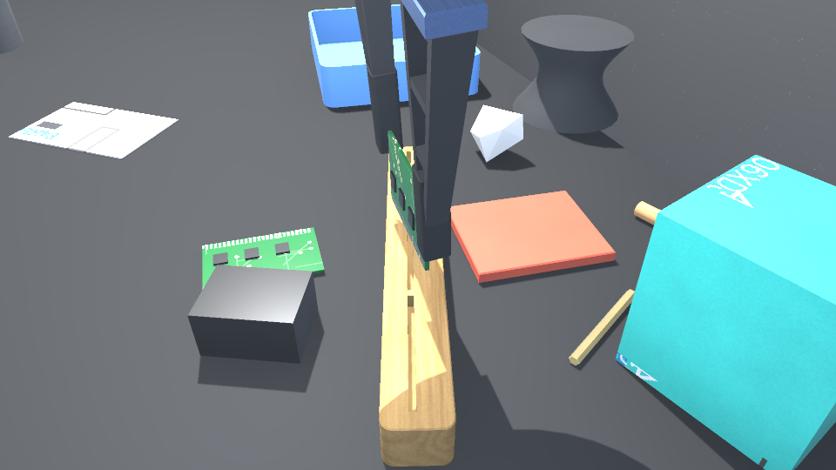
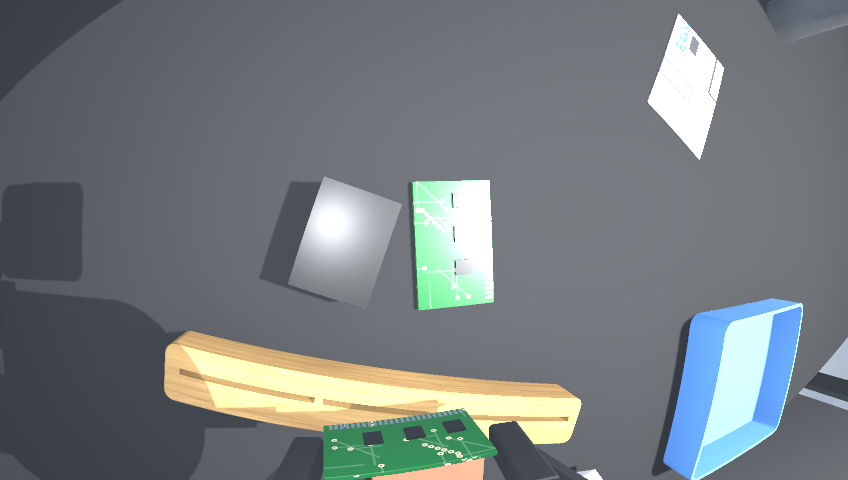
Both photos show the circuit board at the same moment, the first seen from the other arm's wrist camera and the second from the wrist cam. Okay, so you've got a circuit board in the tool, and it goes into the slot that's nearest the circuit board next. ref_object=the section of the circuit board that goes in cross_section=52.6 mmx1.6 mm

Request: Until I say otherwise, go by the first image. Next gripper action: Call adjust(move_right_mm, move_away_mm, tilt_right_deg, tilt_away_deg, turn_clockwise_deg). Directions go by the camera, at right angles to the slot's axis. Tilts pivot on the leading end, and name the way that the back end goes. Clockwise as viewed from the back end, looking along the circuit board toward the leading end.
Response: adjust(0.4, 0.1, 1, 0, 15)
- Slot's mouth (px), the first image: [409, 247]
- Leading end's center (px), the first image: [408, 231]
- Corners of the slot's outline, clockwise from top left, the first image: [406, 211], [412, 211], [413, 289], [407, 290]
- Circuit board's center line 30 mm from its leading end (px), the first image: [406, 169]
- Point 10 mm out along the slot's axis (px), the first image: [409, 228]
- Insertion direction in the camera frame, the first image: [0.00, 0.80, 0.60]
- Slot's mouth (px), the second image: [391, 410]
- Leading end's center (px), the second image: [395, 420]
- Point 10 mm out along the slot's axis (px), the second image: [395, 422]
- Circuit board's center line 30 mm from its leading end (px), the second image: [411, 463]
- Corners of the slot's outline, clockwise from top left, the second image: [323, 398], [456, 413], [455, 419], [322, 404]
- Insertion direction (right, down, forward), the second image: [-0.23, -0.04, 0.97]
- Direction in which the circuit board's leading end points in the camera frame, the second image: [-0.23, -0.03, 0.97]
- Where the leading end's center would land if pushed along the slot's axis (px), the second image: [391, 409]
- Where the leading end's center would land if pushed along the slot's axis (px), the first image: [408, 247]
